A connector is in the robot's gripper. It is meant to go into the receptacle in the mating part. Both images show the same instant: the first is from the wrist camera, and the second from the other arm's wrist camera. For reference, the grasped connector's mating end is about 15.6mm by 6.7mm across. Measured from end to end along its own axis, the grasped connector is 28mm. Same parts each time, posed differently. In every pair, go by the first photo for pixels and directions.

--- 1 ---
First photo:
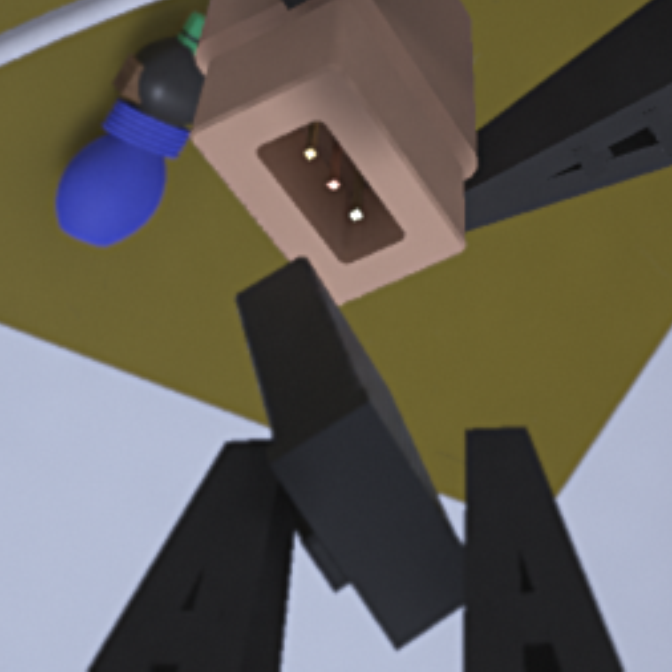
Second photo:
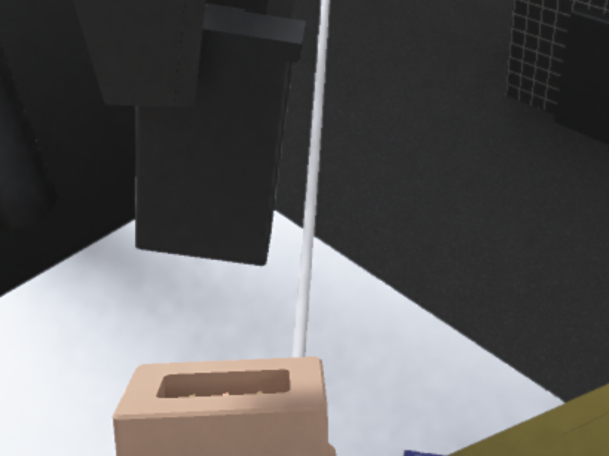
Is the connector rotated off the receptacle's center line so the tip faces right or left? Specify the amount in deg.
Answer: Left, 12°
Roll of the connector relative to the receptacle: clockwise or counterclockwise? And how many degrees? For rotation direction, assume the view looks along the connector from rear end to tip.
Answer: Clockwise, 3°
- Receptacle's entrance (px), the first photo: [332, 194]
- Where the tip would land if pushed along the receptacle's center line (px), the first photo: [328, 212]
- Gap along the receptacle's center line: 18 mm

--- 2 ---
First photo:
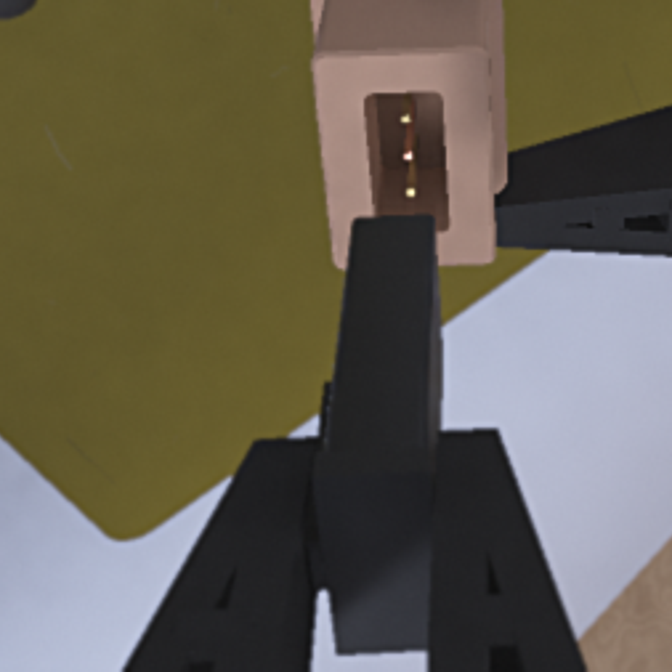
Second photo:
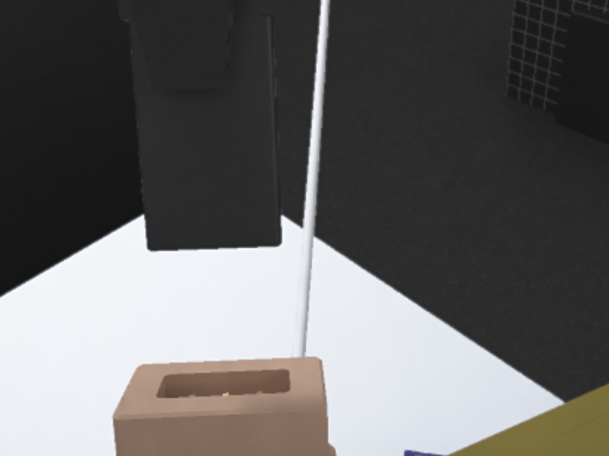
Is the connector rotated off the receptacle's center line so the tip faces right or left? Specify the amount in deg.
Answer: 0°
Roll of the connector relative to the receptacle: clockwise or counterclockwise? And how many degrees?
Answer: 0°
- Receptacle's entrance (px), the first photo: [407, 165]
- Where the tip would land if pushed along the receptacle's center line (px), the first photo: [407, 165]
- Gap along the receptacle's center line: 18 mm

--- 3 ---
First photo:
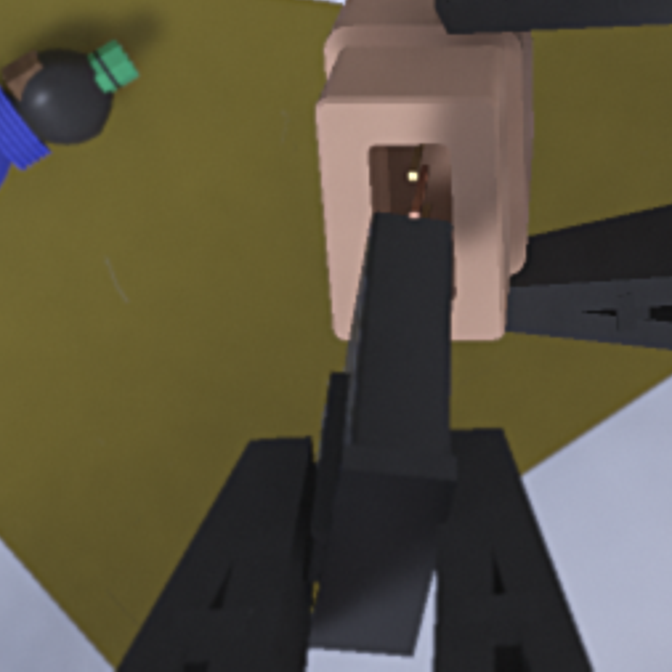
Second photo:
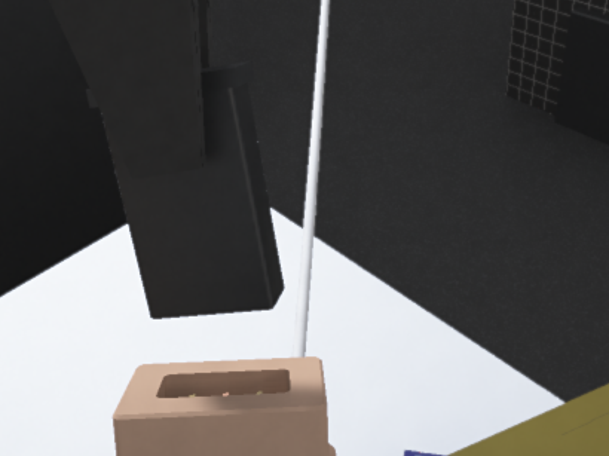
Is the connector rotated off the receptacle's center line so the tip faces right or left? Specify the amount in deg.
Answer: Left, 6°
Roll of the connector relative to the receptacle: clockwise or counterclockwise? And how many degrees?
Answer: Clockwise, 12°
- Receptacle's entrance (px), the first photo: [413, 225]
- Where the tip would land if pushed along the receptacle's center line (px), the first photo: [412, 227]
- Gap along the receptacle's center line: 10 mm

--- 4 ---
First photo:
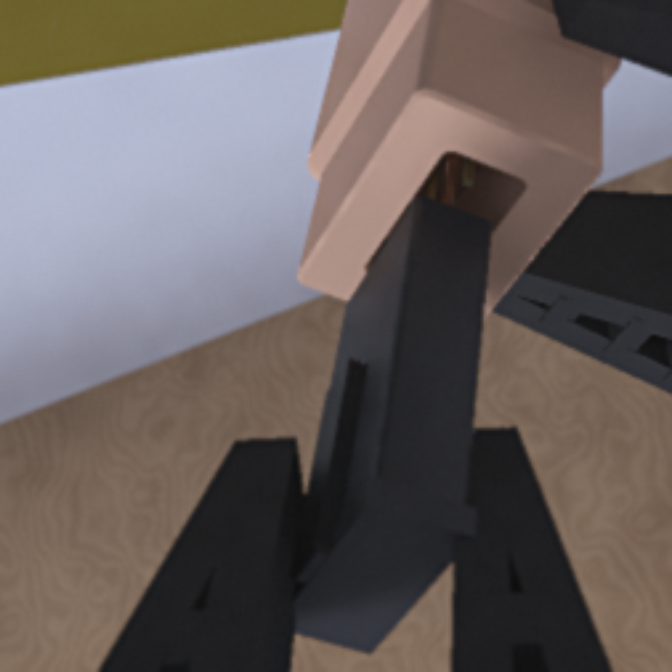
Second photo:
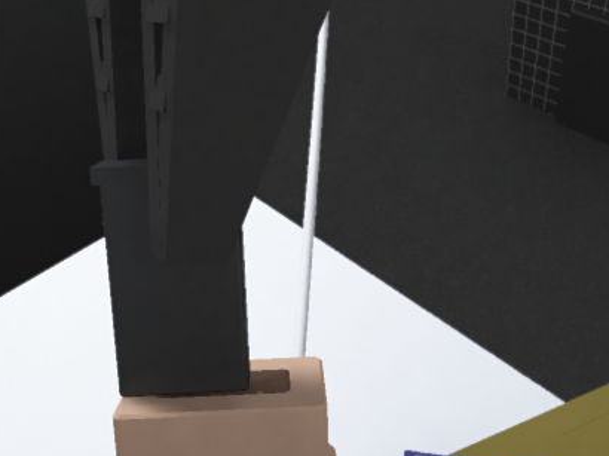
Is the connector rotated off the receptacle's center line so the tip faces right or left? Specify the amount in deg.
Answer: 0°
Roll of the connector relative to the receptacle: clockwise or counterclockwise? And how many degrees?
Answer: Counterclockwise, 2°
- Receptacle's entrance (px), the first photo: [443, 228]
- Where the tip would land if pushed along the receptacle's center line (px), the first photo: [417, 263]
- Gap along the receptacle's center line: 0 mm

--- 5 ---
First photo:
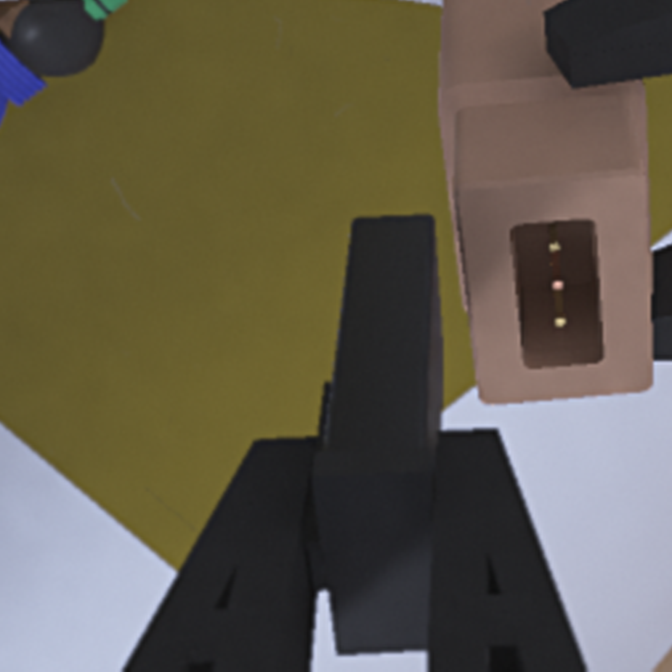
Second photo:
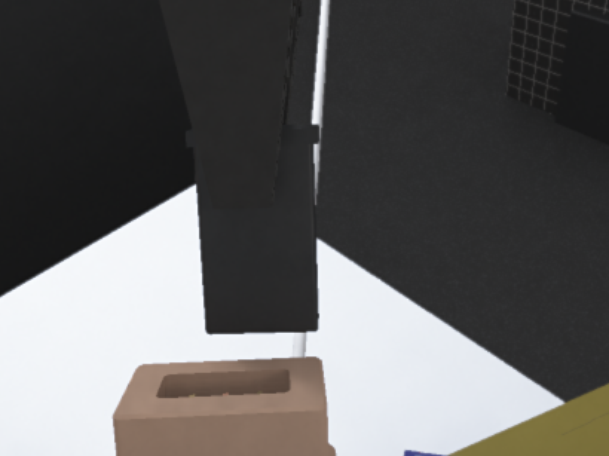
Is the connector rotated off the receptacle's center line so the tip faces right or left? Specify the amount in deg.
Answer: 0°
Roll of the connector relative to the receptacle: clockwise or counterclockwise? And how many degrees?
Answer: Clockwise, 3°
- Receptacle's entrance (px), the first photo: [558, 296]
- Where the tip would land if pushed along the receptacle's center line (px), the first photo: [400, 268]
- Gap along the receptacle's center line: 3 mm

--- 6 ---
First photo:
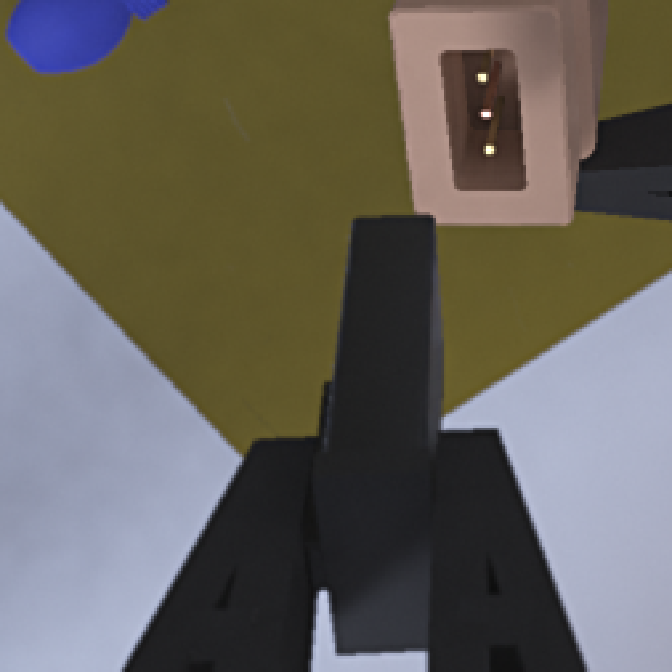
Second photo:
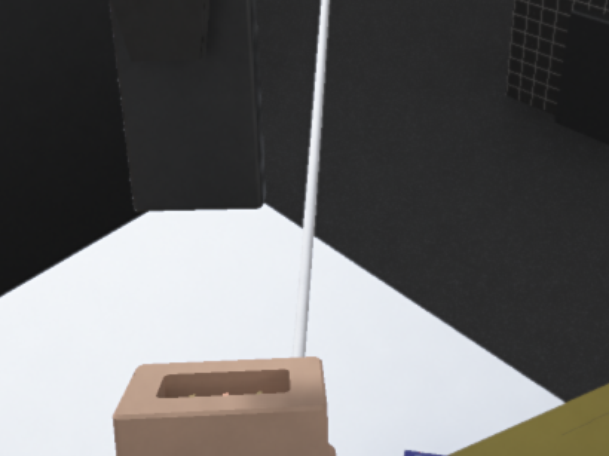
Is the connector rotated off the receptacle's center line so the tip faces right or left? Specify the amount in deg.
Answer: Left, 8°
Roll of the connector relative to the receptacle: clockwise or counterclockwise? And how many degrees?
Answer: Clockwise, 3°
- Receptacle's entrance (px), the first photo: [484, 122]
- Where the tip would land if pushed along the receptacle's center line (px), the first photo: [440, 140]
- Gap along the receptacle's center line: 22 mm
